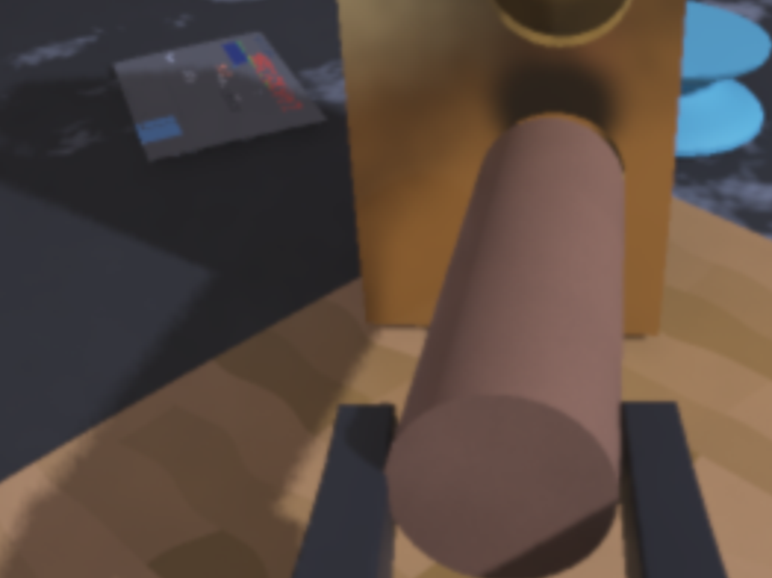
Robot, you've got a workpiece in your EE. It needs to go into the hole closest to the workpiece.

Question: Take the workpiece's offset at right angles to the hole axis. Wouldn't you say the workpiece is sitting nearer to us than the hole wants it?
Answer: Yes
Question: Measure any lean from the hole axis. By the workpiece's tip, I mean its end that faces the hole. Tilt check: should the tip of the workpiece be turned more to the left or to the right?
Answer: left
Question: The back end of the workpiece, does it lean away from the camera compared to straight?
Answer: No
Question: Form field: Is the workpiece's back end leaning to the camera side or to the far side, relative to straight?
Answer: The back end leans 7° to the camera side.
